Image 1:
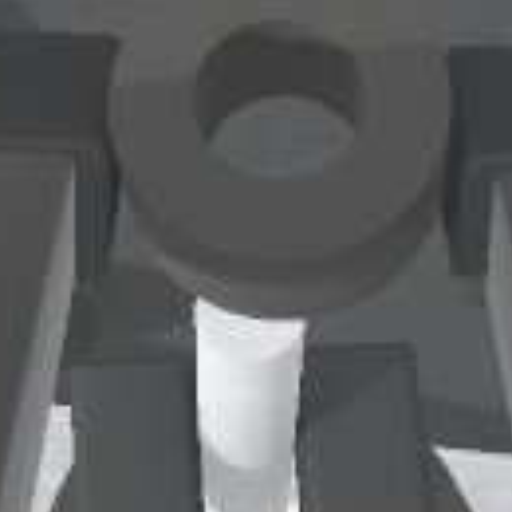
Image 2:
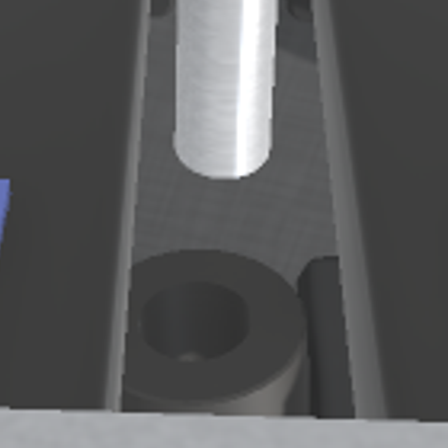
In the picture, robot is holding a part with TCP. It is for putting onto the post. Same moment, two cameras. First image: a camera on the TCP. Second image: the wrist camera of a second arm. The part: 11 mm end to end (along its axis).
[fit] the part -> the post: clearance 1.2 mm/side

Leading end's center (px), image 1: (284, 169)
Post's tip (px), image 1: (250, 308)
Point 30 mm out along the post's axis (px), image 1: (257, 113)
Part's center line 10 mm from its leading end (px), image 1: (279, 107)
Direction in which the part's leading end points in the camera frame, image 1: [0.07, 0.50, 0.86]
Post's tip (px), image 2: (222, 146)
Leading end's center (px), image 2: (194, 319)
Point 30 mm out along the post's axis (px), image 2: (213, 390)
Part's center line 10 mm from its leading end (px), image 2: (199, 402)
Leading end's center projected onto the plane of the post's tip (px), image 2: (199, 141)
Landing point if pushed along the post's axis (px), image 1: (276, 301)
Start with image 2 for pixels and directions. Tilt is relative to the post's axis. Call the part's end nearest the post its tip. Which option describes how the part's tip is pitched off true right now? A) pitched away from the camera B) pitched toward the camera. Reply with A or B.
A
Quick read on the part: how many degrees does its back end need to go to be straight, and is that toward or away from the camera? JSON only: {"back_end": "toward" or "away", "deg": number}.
{"back_end": "away", "deg": 4.9}
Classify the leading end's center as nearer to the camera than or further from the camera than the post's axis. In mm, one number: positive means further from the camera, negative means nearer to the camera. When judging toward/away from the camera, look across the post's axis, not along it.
0
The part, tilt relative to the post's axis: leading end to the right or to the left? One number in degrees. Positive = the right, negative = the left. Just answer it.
-3.9
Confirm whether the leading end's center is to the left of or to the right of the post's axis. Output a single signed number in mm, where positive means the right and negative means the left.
-2
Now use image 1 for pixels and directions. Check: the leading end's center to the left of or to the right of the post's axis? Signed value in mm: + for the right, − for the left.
2
